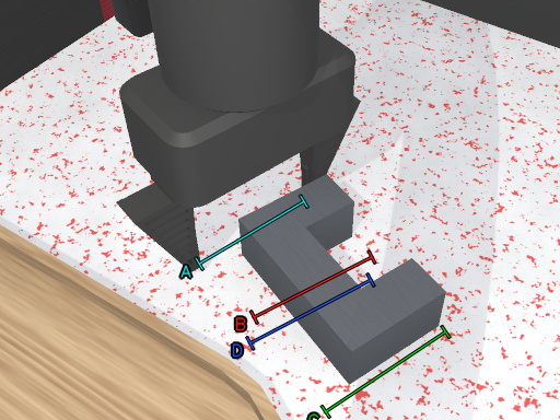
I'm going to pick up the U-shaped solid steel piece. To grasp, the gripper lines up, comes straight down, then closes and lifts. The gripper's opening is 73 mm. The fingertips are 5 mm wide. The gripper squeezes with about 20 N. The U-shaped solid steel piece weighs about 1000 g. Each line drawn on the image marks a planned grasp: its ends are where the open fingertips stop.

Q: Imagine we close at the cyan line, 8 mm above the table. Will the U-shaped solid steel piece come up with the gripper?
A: No.
